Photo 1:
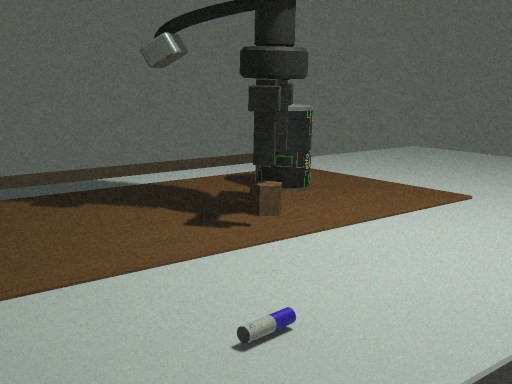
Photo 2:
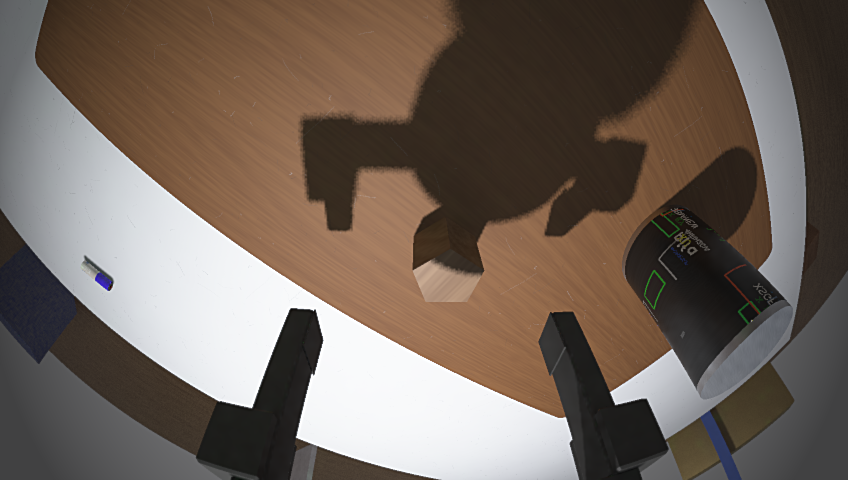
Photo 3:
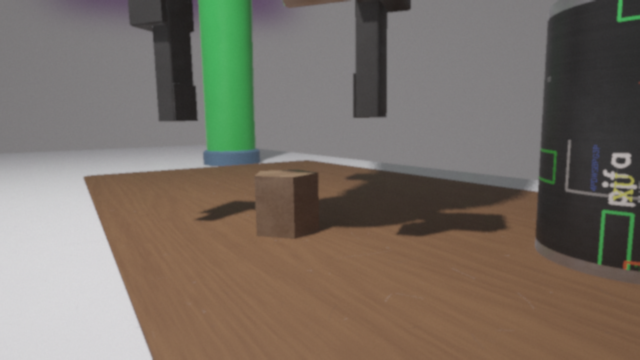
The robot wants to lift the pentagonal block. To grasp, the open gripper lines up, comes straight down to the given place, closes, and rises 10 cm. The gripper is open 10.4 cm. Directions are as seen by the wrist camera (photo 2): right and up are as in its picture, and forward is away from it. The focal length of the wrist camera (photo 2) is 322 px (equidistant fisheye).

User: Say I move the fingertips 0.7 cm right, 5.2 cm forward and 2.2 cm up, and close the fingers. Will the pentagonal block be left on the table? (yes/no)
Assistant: no
